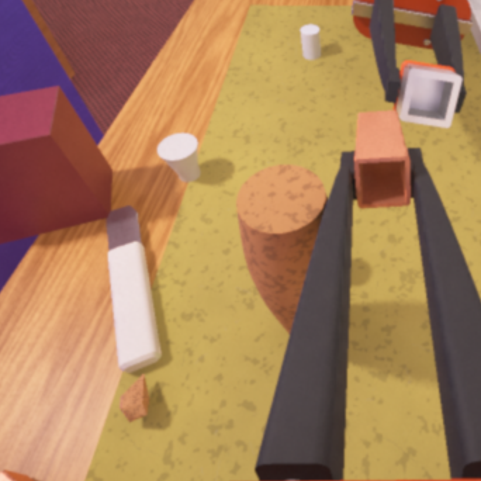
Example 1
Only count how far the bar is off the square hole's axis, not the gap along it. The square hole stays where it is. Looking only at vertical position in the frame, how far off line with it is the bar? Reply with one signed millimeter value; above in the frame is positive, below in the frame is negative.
-14 mm

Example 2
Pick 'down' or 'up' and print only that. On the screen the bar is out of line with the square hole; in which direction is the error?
down

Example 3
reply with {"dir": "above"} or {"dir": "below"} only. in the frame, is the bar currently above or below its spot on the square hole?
{"dir": "below"}

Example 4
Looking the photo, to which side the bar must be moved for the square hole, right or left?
Right

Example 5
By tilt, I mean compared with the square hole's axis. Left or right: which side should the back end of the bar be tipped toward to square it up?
Right

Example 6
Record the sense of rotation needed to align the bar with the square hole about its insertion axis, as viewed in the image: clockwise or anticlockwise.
clockwise
